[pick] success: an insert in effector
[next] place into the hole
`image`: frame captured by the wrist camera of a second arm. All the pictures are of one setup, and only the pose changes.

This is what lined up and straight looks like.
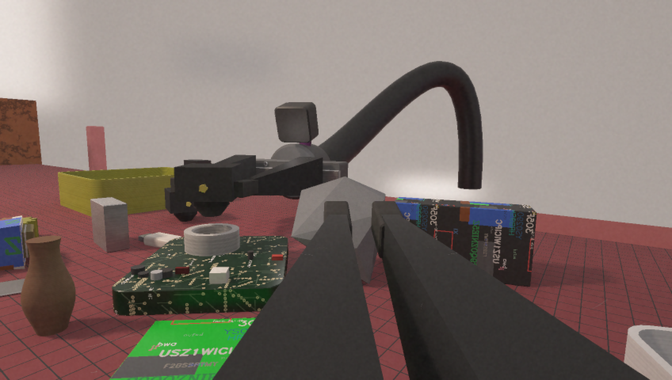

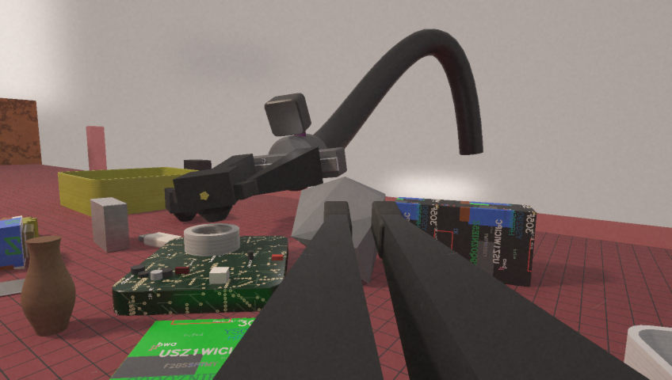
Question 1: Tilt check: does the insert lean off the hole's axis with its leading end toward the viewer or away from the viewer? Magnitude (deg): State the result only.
Away, 0.3°
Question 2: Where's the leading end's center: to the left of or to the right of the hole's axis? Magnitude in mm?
Right, 3.8 mm

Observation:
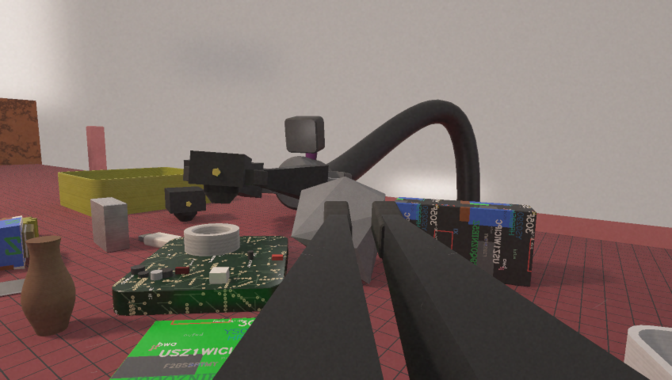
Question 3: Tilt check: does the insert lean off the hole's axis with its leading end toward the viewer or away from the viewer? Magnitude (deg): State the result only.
Toward, 6.6°
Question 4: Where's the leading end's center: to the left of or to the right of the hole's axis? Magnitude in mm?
Right, 6.7 mm

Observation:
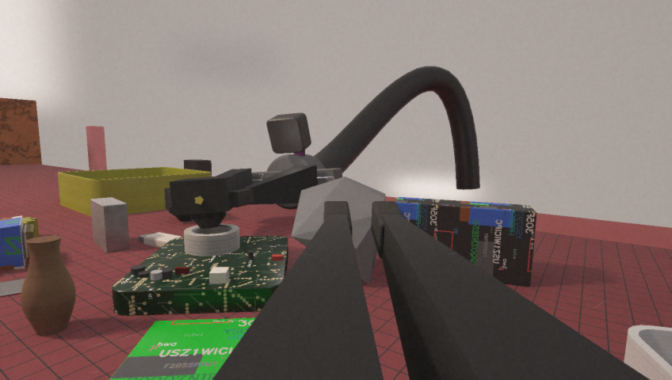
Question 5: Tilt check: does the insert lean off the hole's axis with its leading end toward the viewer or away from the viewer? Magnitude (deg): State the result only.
Toward, 3.5°
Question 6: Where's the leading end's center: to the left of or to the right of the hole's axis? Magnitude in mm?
Left, 1.8 mm

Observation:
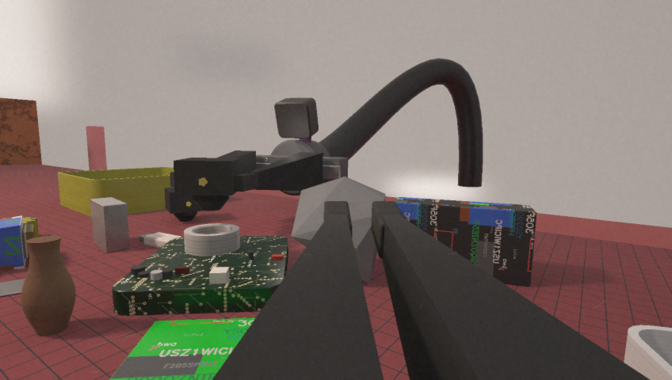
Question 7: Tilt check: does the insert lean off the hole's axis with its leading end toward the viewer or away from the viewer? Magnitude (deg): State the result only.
Away, 0.1°
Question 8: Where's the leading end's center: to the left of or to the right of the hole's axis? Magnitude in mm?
Left, 0.1 mm

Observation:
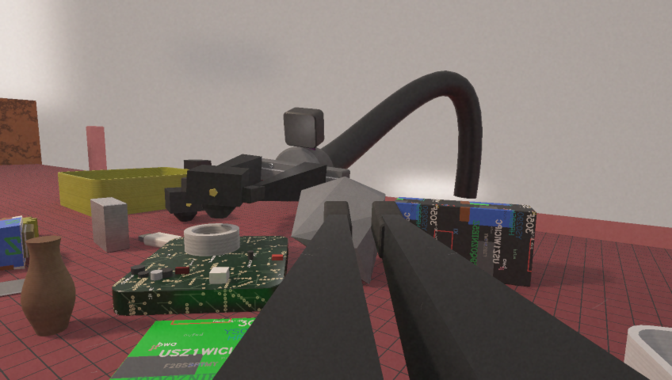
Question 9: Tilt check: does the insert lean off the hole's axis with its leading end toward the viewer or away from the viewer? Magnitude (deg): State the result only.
Away, 3.0°
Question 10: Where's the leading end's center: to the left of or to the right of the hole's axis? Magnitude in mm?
Right, 5.0 mm
